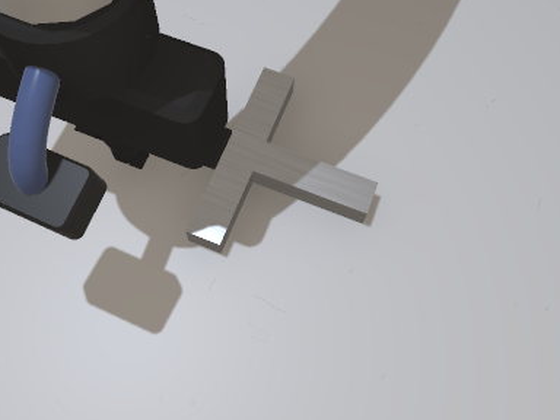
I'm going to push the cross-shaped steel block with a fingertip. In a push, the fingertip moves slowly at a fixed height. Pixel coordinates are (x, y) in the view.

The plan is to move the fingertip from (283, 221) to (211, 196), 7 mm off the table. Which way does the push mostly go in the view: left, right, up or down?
left

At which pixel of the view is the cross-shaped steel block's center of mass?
(243, 156)

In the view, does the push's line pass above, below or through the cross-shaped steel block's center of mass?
Below it

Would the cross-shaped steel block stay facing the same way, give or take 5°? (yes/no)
no
